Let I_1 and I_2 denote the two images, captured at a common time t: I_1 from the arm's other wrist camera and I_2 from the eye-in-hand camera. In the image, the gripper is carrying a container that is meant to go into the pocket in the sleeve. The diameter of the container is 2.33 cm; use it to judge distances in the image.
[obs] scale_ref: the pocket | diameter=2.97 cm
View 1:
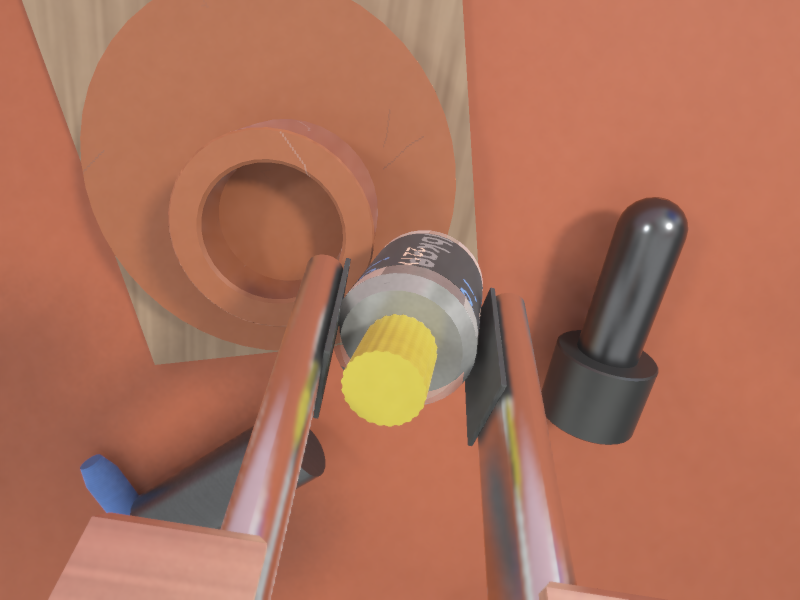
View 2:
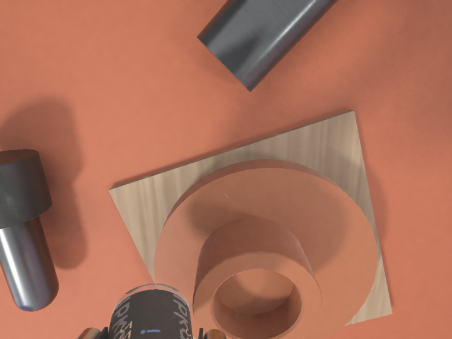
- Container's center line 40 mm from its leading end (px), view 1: (387, 379)
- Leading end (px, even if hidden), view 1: (427, 282)
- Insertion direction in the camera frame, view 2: [0.00, -0.32, 0.95]
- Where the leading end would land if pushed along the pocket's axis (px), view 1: (426, 276)
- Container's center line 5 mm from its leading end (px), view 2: (151, 322)

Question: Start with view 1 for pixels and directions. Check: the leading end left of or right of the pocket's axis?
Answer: Right

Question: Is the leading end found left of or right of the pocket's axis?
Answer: Right
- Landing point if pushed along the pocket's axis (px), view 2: (154, 302)
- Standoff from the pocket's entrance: 3.4 mm
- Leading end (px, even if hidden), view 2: (152, 310)
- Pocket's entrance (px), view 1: (271, 235)

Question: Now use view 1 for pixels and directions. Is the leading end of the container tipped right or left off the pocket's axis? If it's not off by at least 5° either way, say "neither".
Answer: Right

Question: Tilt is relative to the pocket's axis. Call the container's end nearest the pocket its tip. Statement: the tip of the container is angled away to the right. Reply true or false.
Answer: true
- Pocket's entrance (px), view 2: (257, 308)
